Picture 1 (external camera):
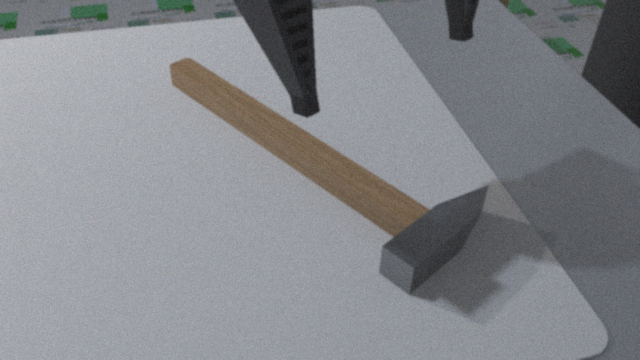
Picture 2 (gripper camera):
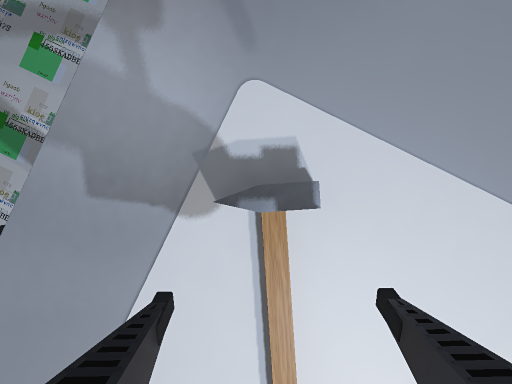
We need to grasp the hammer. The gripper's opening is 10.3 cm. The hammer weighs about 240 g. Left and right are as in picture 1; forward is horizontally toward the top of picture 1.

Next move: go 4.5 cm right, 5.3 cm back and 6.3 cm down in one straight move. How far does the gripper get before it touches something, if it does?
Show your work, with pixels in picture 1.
Path of the gripper's tip: [390, 72] to [477, 237]
Height above the table: 8.7 cm to 2.4 cm
Nothing is in the way.
Answer: All the way
